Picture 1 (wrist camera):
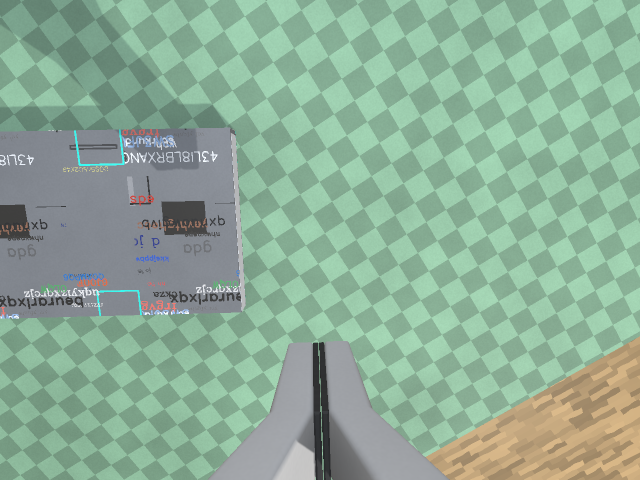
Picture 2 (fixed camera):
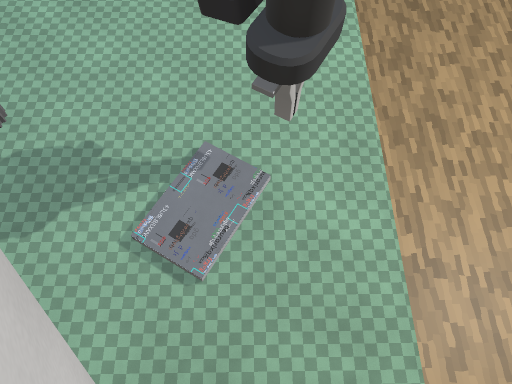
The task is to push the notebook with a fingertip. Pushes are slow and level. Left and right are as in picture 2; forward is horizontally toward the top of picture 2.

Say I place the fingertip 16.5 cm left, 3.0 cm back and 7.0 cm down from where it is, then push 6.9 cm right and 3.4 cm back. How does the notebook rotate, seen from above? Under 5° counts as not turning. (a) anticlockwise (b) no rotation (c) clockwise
b
